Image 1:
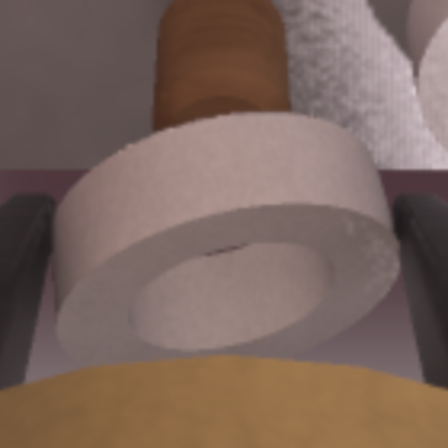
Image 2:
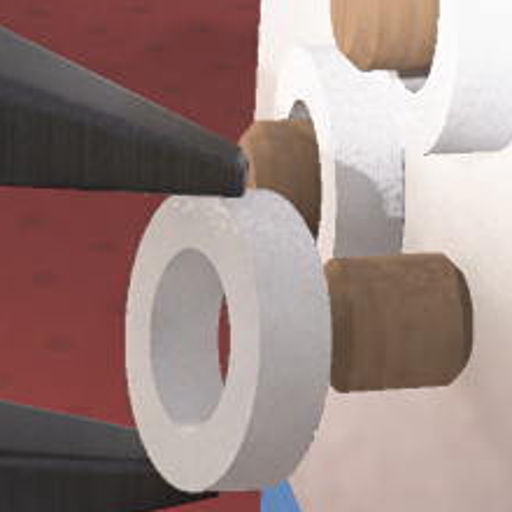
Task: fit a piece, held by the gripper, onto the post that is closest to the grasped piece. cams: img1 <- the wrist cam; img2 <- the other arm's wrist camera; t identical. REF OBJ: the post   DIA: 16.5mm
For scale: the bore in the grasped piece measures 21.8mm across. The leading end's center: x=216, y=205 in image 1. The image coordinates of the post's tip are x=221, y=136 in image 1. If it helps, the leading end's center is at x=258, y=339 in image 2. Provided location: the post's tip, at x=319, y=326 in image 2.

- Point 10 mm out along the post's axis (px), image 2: x=238, y=331
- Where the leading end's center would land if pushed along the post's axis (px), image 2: x=321, y=335
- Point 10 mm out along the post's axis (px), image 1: x=221, y=215
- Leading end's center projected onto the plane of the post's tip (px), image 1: x=217, y=145
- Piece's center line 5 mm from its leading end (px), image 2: x=221, y=339
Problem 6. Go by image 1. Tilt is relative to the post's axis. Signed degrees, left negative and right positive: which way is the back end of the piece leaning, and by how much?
+10°
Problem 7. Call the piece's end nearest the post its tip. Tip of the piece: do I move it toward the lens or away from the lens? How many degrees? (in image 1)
Away from the lens, 12°
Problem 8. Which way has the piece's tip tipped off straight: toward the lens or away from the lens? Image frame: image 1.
Toward the lens, by 12°.
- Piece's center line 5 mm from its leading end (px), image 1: x=225, y=253
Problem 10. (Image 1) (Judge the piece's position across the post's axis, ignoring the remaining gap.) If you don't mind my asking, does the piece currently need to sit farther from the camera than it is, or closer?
closer
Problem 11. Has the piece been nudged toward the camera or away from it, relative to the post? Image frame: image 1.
Away from it
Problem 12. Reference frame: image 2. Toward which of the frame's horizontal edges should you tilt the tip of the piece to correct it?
Toward the top edge
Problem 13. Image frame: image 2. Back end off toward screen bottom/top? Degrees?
Toward screen top, 3°
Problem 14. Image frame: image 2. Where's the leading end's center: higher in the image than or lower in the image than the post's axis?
Lower
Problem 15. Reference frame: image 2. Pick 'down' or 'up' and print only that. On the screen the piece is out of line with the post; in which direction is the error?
down
